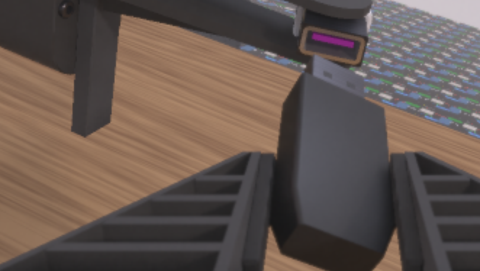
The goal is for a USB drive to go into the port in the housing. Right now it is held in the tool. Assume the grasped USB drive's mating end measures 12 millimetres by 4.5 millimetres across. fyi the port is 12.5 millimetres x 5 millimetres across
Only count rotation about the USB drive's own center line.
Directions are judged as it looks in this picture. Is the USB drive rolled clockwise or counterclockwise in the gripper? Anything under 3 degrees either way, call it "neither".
clockwise

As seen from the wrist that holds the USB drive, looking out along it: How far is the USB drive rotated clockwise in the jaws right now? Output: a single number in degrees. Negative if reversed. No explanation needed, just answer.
28.3

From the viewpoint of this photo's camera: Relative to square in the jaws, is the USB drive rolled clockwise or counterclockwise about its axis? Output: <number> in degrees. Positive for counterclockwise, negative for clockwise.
-28.3

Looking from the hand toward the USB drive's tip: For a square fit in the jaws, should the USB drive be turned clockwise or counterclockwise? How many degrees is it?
28.3 degrees counterclockwise
